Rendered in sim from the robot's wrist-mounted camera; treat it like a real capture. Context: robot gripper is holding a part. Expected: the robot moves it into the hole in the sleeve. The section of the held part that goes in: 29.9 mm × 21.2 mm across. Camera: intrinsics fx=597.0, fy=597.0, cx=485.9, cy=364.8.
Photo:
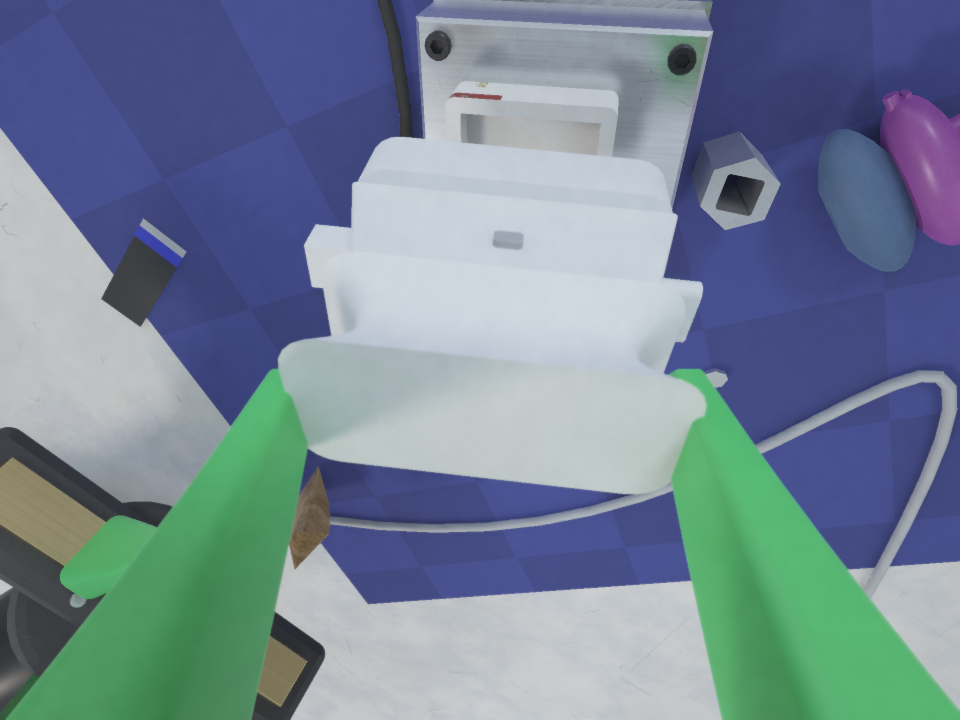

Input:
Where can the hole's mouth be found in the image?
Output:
(526, 168)
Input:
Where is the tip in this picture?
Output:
(515, 194)
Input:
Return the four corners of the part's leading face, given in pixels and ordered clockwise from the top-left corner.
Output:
(450, 142), (590, 155), (575, 241), (449, 228)
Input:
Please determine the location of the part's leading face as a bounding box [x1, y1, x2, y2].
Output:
[449, 142, 590, 241]
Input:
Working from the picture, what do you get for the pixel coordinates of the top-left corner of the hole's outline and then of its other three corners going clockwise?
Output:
(460, 113), (600, 123), (588, 218), (462, 207)
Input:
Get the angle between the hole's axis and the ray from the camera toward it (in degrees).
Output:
24
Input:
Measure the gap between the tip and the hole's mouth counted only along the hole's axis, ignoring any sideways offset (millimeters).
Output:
19
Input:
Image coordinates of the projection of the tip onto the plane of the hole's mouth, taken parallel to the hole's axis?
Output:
(527, 159)
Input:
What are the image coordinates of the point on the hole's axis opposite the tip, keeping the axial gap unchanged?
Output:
(515, 203)
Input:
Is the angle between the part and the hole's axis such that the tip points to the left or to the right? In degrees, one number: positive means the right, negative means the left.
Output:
-5
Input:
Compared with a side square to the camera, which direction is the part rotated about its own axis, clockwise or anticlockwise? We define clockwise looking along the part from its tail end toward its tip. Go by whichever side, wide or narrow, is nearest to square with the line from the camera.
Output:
Anticlockwise
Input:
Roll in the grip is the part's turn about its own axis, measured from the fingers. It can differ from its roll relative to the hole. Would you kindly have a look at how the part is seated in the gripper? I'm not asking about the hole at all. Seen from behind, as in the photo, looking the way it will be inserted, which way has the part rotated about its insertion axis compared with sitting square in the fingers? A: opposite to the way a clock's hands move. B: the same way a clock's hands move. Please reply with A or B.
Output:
B
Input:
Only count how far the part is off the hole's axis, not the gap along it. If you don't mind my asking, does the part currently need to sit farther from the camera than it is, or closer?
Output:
farther
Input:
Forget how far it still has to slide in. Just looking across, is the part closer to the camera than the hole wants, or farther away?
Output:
closer
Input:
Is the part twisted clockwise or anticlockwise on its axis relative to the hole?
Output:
Clockwise
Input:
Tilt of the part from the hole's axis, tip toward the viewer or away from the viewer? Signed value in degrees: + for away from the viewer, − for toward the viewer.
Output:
-2
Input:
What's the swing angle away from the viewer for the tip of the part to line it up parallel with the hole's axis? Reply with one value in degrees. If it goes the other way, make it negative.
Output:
2
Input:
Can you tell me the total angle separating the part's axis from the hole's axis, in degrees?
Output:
6
